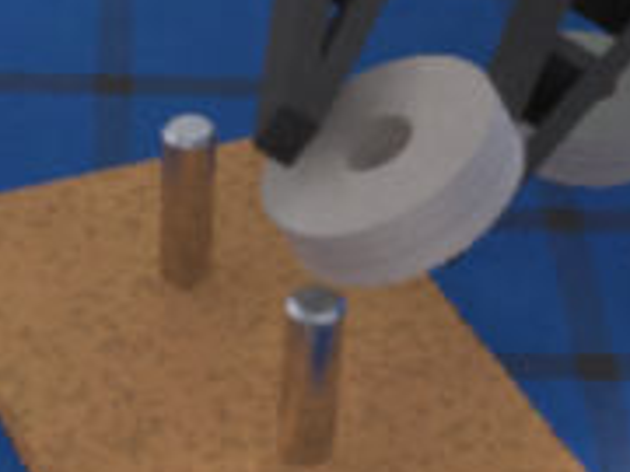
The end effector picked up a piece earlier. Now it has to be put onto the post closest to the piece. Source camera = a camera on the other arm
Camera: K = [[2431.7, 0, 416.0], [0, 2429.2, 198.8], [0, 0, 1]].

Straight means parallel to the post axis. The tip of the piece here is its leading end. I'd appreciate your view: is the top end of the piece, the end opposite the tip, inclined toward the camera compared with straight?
Yes
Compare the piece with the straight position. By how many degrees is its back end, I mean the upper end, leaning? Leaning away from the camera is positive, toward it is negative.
-4°
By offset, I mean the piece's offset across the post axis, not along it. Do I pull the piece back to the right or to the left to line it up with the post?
left
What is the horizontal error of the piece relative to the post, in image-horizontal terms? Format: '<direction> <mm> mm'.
right 8 mm
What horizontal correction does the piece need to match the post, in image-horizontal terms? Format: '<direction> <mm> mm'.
left 8 mm
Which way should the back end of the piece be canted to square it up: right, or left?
It should be canted right.
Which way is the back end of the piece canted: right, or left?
It's canted left.
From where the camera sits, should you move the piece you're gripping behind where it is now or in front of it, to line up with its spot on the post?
In front
